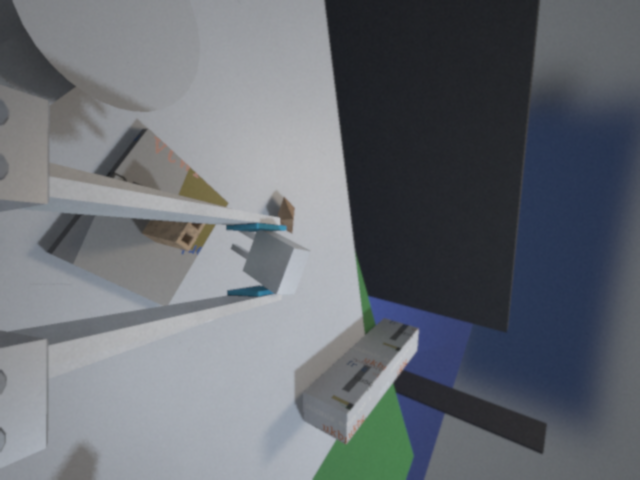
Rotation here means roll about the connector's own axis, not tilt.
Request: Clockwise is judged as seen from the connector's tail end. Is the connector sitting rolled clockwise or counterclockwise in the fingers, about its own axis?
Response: clockwise

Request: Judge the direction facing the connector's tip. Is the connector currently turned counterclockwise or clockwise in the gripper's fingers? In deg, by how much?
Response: 8.6° counterclockwise

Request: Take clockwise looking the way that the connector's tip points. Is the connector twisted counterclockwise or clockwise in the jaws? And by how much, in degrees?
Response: 8.6° clockwise

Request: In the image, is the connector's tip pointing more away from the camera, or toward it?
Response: away

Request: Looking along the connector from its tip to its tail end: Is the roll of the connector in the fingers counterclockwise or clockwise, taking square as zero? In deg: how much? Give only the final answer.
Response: 8.6° counterclockwise
